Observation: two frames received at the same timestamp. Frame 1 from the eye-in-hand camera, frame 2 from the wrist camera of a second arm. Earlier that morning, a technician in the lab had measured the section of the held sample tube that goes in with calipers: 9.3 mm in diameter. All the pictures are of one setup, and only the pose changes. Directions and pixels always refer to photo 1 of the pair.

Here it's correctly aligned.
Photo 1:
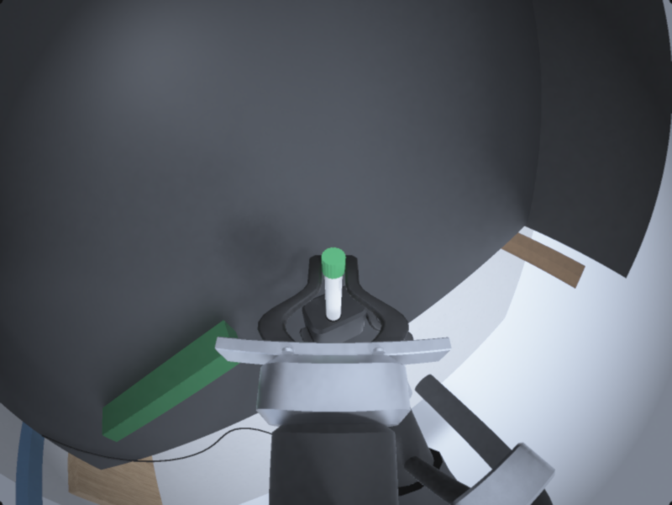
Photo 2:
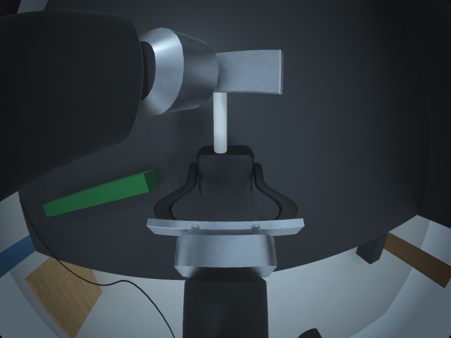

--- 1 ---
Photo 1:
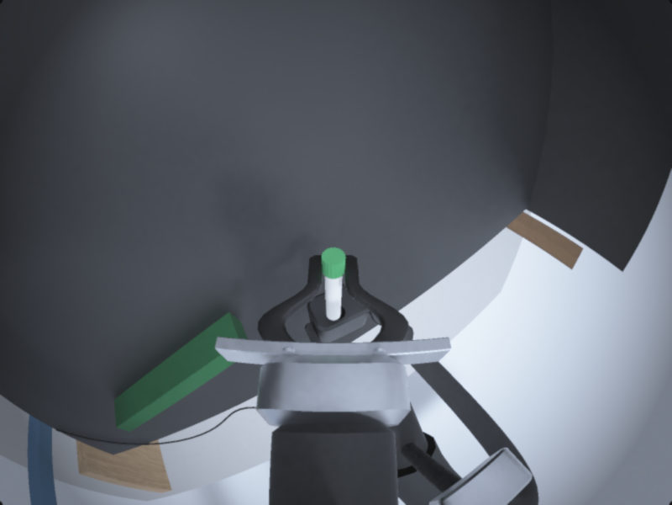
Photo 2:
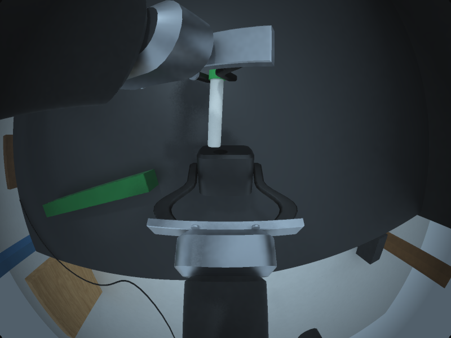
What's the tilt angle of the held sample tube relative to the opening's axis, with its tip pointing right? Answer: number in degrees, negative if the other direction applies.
+1
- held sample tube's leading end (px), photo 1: (333, 314)
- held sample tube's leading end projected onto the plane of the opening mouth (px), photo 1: (333, 317)
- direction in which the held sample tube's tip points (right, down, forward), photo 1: [-0.01, 0.67, 0.74]

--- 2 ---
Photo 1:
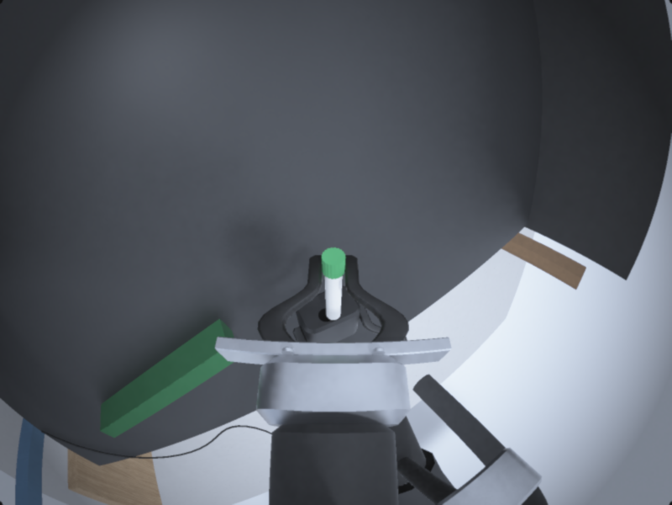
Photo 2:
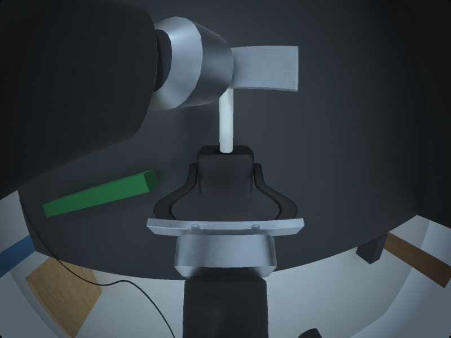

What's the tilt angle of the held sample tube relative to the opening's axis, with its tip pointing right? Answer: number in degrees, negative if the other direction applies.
0
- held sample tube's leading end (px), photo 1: (333, 314)
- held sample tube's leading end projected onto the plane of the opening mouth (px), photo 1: (333, 315)
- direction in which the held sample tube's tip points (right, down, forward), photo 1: [-0.01, 0.67, 0.74]

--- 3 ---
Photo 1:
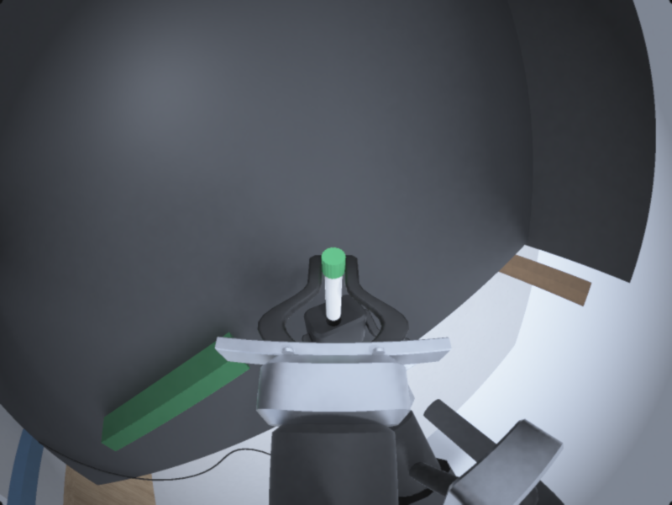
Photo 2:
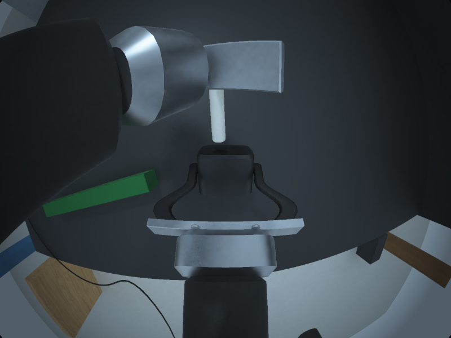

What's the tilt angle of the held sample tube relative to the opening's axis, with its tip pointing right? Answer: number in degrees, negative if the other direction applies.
-1
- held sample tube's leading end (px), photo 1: (333, 314)
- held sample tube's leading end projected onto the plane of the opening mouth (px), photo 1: (333, 322)
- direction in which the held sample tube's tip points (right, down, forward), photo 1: [-0.01, 0.67, 0.74]

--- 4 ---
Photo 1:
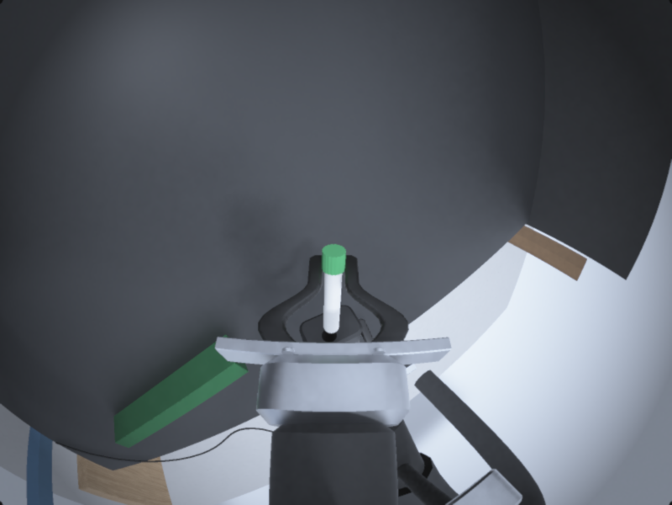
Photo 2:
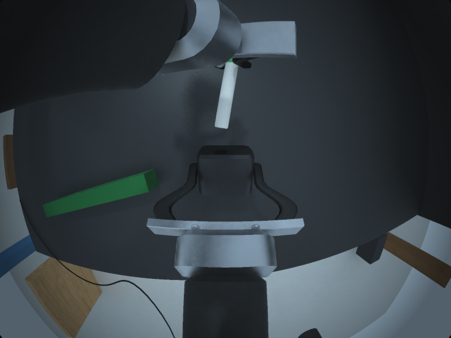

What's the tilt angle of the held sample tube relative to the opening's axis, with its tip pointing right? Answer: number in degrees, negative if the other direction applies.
-3
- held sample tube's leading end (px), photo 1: (331, 327)
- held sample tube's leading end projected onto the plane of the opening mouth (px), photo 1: (331, 338)
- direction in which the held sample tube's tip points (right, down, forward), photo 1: [-0.03, 0.83, 0.56]
